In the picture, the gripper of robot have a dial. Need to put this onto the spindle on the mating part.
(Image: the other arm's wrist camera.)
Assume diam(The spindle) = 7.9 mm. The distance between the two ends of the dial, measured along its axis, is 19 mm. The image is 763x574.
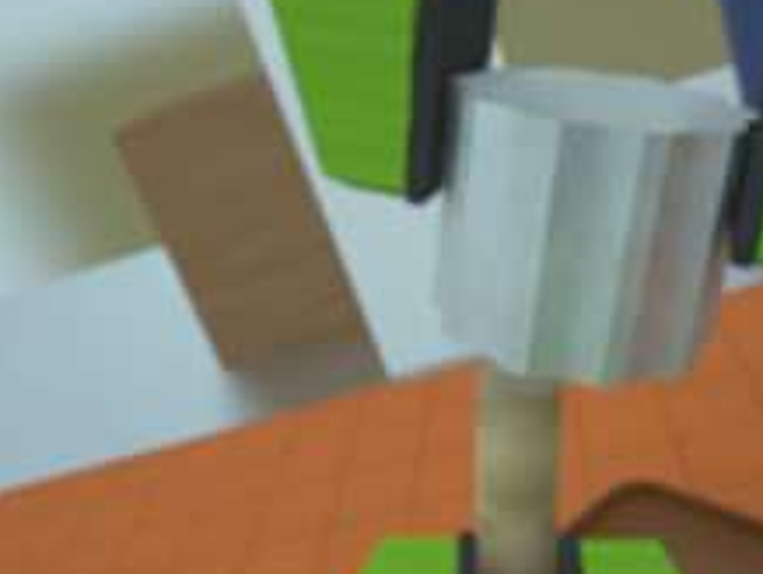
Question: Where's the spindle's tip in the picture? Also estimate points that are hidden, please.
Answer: [519, 376]
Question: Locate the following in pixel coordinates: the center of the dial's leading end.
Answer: [568, 319]
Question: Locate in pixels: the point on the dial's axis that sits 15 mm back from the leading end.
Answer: [596, 143]
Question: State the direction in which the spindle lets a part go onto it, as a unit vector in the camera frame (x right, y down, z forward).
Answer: [0.02, 0.91, 0.41]
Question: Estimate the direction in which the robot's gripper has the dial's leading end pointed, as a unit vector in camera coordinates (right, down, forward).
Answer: [-0.09, 0.92, 0.39]
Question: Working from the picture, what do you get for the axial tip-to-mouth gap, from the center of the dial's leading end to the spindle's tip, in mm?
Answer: 7.3 mm
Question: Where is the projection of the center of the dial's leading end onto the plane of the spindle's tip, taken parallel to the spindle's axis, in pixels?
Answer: [565, 394]
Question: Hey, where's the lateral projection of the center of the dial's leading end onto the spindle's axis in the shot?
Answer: [521, 302]
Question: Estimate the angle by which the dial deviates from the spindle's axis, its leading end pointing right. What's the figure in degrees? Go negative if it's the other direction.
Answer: -6
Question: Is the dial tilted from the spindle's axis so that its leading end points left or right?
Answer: left
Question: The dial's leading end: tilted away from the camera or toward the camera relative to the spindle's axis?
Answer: toward
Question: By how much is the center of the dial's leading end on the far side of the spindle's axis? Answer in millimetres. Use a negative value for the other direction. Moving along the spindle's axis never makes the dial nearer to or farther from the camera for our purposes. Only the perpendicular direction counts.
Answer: -2.9
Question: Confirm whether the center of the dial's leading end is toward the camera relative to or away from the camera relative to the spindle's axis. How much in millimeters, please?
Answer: toward, 2.9 mm
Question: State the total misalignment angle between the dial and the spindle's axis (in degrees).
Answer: 6°
